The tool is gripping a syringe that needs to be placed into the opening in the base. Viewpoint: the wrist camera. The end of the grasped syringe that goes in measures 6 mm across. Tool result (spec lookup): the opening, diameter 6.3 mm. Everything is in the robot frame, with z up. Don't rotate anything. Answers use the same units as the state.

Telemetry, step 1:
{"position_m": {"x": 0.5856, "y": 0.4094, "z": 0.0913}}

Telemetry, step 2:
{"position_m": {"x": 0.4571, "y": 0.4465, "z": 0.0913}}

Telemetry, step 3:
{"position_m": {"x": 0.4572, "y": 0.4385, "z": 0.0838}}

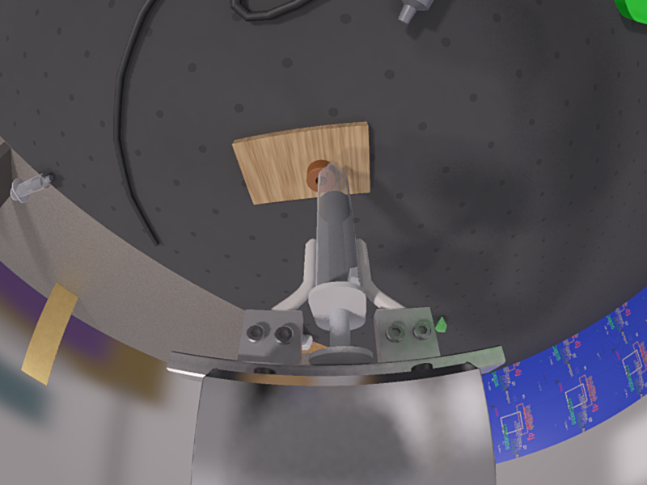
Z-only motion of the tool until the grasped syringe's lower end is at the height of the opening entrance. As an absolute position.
{"x": 0.4572, "y": 0.4385, "z": 0.0825}
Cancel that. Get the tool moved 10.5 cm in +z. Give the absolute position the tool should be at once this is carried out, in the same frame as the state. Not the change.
{"x": 0.4572, "y": 0.4385, "z": 0.1888}
